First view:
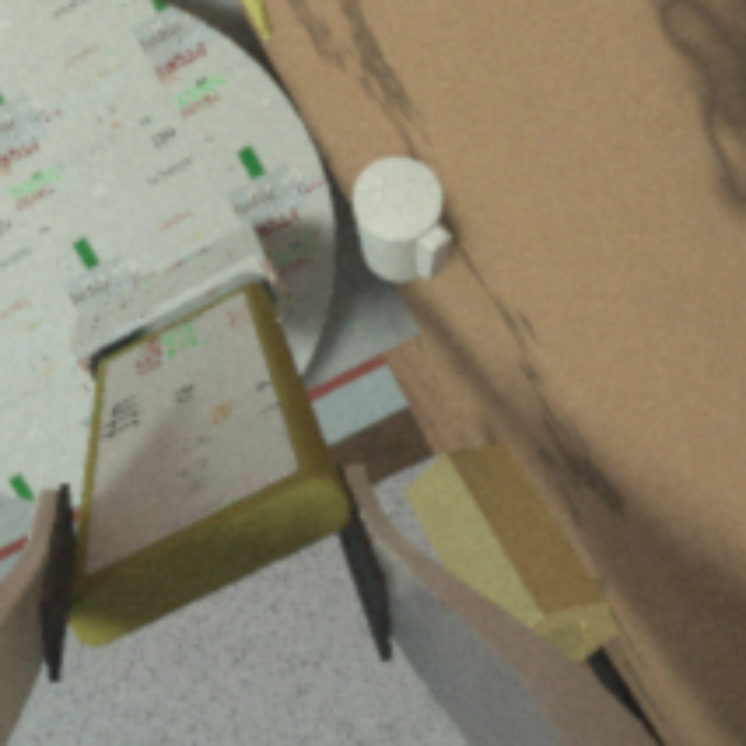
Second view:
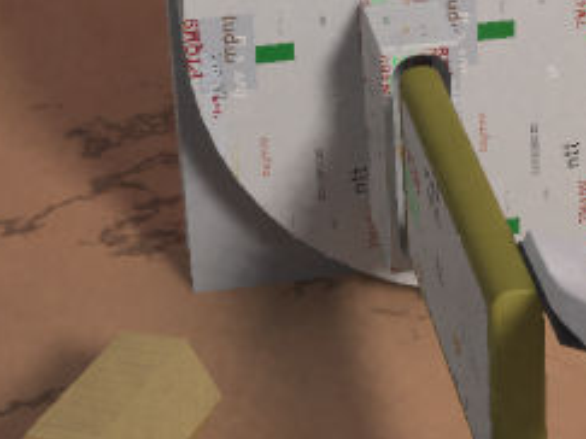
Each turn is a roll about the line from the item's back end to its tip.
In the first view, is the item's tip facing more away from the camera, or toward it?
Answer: Away

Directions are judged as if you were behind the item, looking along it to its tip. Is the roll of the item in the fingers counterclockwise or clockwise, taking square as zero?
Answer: Counterclockwise

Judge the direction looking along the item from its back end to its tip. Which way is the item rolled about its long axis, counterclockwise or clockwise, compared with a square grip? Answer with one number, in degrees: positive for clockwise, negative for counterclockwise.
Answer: -24

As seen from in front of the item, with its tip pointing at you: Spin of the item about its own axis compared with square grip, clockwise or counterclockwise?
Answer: Clockwise
